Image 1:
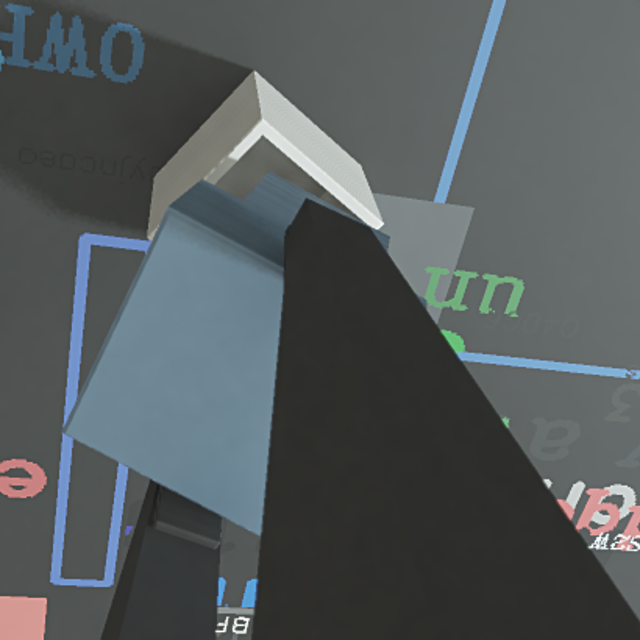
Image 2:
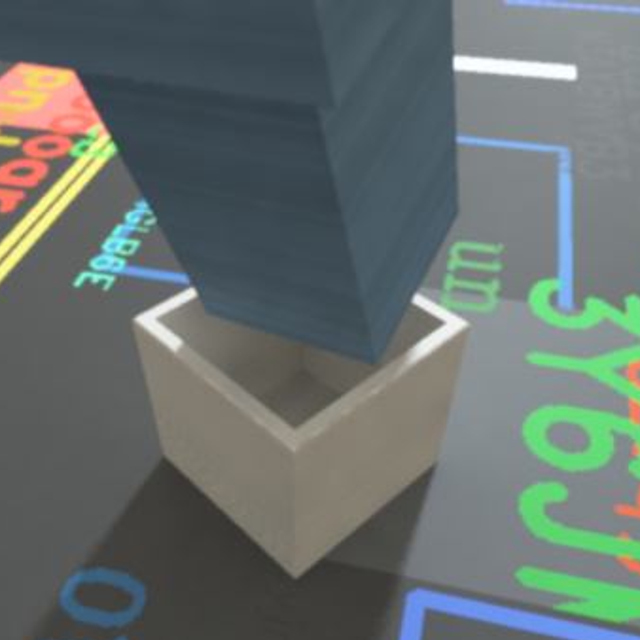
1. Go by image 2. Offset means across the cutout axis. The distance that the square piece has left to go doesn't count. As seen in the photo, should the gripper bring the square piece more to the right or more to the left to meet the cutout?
It should bring it more to the left.

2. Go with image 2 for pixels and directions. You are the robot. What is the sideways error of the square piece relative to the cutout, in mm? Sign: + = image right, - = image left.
+5.8 mm

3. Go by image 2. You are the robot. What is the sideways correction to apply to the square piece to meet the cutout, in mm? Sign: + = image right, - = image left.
-5.8 mm

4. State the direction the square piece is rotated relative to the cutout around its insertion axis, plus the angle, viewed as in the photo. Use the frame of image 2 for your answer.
counterclockwise, 17.0°

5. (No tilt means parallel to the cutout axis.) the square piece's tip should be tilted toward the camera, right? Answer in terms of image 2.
yes

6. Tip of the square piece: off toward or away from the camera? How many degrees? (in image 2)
Away, 13.6°

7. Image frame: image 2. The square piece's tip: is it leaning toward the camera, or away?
away

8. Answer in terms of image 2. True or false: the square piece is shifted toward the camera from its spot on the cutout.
False

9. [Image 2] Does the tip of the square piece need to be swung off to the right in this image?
No.

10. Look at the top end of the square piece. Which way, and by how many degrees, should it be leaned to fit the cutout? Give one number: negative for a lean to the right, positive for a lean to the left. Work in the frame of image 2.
-12.5°

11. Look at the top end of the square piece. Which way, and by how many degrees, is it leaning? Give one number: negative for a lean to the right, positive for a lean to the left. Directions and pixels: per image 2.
+12.5°
